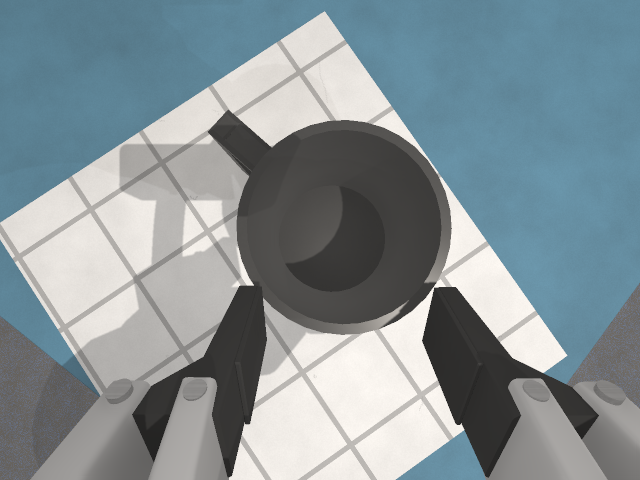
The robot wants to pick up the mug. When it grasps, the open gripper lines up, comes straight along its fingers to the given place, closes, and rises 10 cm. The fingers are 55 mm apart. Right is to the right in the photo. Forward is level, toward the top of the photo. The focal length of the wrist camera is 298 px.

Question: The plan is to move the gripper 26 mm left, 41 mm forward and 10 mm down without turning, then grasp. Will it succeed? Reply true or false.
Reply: true
